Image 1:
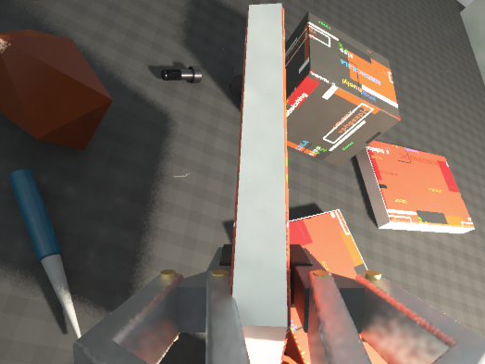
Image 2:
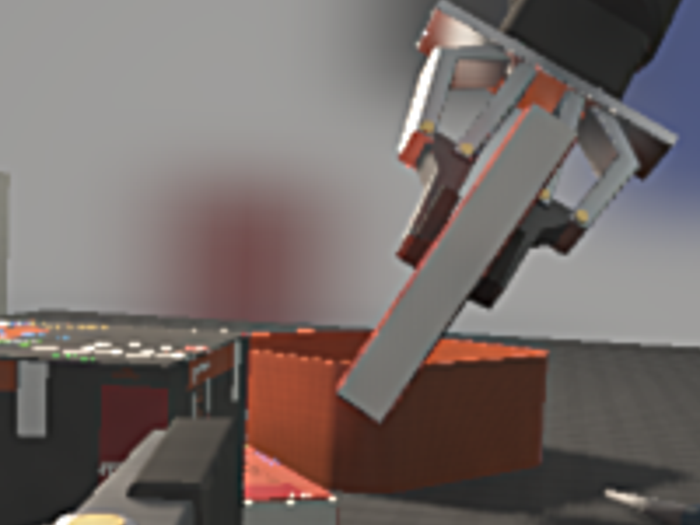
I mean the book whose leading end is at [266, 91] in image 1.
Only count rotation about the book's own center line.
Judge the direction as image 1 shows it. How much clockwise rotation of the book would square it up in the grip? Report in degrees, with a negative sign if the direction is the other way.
4

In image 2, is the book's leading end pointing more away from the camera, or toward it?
toward

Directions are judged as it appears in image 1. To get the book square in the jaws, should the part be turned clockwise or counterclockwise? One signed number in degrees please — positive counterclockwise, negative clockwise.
-4
